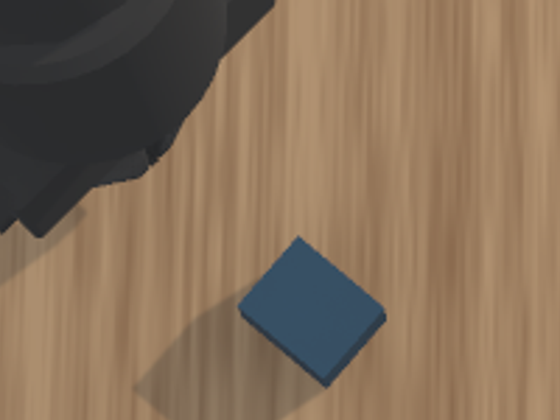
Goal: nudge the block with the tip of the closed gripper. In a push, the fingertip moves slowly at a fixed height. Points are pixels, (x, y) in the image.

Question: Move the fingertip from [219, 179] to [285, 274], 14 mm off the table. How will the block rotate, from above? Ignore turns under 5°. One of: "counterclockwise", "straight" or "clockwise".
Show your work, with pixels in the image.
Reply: In the image, it goes mostly down.
The center of mass is at [312, 313].
The push's line passes through the center of mass.
Pushing down, through the center of mass, slides it with almost no turn.
Answer: straight
